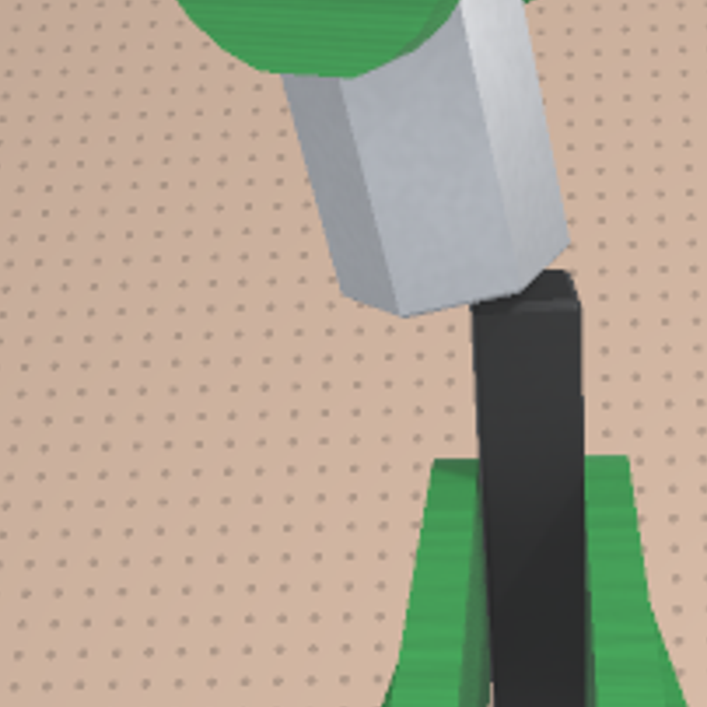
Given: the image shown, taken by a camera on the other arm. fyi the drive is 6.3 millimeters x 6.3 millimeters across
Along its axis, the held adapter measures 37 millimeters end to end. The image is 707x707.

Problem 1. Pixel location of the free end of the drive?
(523, 286)

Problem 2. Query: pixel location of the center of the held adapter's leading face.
(457, 273)

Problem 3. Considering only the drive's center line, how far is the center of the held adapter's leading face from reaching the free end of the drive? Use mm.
1.2 mm

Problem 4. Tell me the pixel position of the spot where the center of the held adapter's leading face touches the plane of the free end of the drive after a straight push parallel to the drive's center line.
(458, 293)

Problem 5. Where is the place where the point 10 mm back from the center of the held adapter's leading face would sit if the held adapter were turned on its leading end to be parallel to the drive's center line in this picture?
(446, 99)

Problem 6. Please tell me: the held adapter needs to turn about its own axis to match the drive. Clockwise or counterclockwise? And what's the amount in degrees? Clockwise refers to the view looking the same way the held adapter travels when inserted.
0°

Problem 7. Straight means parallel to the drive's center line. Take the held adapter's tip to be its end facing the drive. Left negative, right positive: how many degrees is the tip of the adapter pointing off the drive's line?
10°

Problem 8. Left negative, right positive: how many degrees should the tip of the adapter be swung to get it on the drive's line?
-10°
